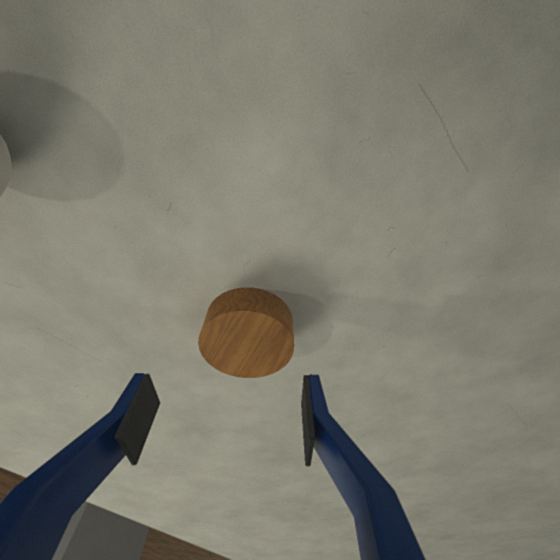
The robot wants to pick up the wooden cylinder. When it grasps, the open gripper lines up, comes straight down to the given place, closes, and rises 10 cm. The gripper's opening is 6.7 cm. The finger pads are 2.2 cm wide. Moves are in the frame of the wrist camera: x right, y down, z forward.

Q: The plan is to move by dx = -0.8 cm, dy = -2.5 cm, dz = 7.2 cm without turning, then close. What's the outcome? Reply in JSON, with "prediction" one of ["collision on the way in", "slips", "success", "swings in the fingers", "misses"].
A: {"prediction": "collision on the way in"}
